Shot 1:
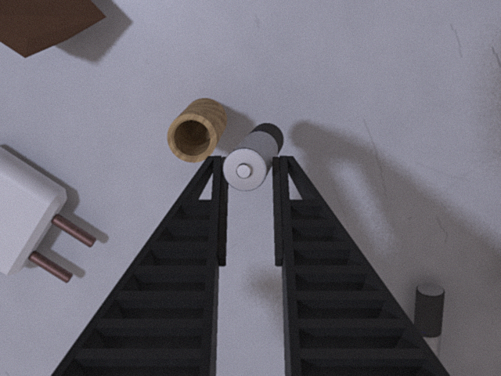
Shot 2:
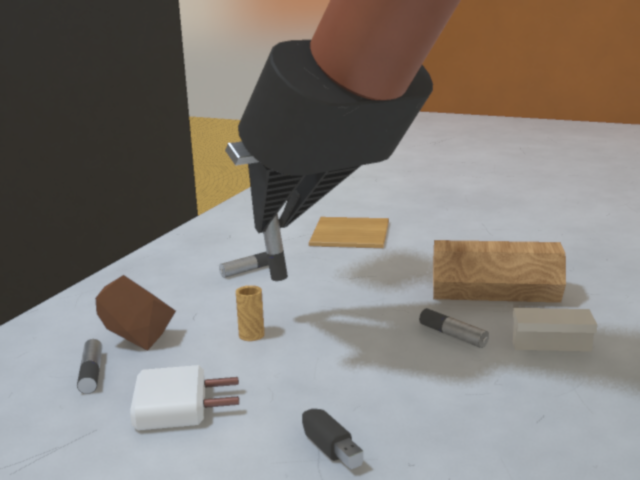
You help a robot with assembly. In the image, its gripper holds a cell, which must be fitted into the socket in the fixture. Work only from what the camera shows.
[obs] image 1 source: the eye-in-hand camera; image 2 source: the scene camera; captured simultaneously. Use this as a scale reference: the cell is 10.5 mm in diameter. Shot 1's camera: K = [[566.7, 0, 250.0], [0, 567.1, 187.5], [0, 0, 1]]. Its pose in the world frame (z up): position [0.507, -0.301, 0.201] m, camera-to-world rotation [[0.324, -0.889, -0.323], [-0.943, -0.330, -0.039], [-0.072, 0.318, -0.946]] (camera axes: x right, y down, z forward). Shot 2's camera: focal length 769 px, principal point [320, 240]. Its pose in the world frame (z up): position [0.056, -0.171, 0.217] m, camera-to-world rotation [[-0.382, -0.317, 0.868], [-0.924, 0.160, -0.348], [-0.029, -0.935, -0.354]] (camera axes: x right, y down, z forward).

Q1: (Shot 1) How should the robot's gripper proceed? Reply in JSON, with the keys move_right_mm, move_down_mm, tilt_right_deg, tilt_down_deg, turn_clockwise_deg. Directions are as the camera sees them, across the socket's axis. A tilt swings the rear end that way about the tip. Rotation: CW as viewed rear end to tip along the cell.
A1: {"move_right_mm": -23.6, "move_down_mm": 0.3, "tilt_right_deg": 4, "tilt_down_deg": 4, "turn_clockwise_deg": 0}
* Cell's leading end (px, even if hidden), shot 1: [267, 139]
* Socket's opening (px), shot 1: [191, 138]
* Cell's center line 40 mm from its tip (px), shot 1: [247, 166]
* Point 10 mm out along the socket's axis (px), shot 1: [186, 146]
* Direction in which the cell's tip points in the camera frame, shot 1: [0.15, -0.24, 0.96]
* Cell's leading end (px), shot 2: [279, 278]
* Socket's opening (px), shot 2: [248, 290]
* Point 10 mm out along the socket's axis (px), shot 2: [247, 275]
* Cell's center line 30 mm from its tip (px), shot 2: [271, 232]
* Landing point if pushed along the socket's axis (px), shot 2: [279, 279]
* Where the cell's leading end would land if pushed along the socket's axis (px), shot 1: [267, 139]

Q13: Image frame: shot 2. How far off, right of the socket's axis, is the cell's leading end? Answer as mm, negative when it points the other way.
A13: 18.9

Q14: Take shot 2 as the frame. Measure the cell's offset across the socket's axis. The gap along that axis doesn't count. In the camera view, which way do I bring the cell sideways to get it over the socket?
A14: To the left

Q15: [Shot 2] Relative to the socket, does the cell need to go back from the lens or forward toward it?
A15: Forward toward the lens, 14.2 mm.

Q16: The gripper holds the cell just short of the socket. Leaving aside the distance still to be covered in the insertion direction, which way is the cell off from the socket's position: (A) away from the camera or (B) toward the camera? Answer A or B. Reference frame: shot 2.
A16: A
